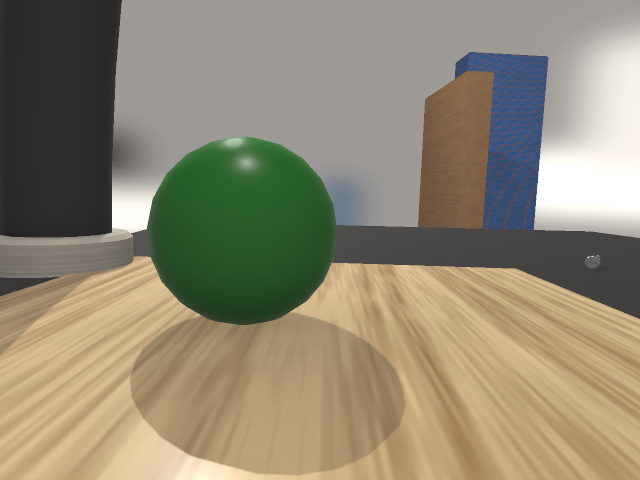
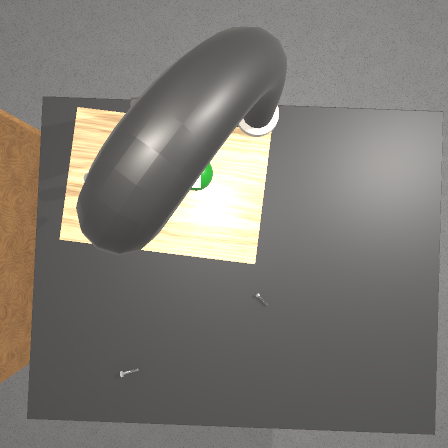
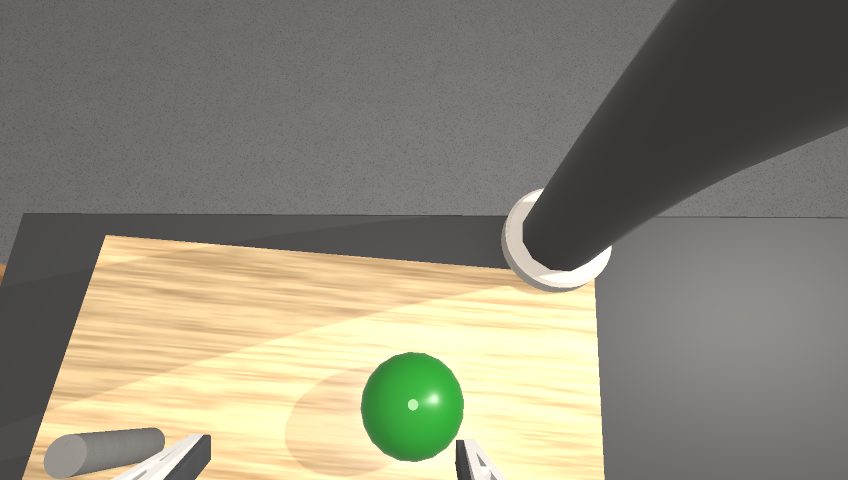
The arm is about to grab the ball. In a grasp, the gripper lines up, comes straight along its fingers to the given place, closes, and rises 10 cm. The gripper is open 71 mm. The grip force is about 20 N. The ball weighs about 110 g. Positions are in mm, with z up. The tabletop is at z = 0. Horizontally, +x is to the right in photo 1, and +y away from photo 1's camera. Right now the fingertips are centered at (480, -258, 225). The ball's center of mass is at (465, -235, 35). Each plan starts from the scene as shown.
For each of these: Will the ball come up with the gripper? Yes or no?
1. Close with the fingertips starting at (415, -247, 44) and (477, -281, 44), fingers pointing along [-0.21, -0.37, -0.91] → No
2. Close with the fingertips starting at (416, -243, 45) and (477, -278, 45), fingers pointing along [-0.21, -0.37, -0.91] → No
